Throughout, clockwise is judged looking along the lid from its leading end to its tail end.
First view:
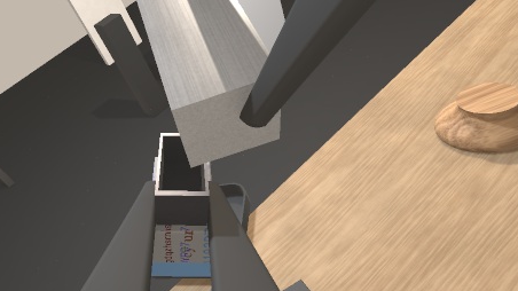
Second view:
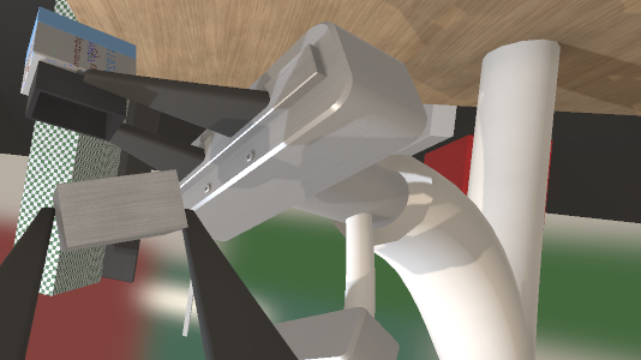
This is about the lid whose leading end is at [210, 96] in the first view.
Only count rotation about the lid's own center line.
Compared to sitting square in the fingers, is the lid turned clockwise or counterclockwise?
counterclockwise

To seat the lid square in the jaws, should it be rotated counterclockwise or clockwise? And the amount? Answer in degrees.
clockwise, 13 deg
